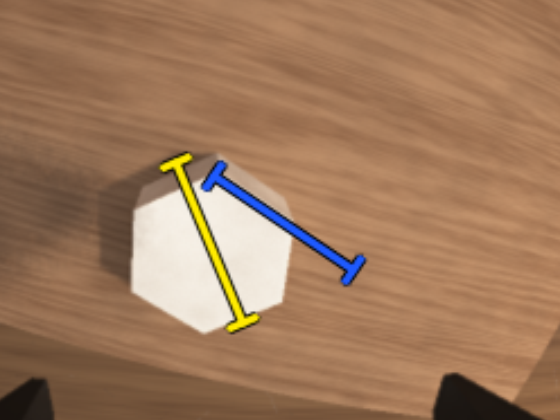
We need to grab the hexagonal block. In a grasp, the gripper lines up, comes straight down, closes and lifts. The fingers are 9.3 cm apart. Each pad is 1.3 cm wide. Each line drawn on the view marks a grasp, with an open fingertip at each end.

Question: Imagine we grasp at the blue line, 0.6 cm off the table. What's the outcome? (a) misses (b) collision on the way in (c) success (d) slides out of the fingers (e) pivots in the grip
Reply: b
